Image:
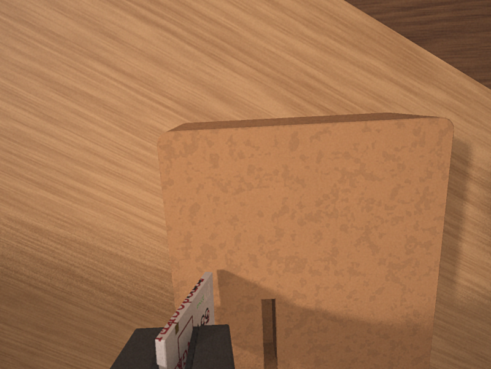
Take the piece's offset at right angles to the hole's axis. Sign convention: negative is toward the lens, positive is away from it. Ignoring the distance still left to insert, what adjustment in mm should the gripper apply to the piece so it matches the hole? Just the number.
13.4
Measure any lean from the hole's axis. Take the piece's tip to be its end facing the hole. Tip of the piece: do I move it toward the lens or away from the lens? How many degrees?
Toward the lens, 4°
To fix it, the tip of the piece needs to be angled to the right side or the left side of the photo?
It needs to be angled to the left side.
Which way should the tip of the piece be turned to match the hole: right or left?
Left
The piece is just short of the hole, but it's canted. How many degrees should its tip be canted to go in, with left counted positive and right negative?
+13°
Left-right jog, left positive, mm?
-17.8 mm
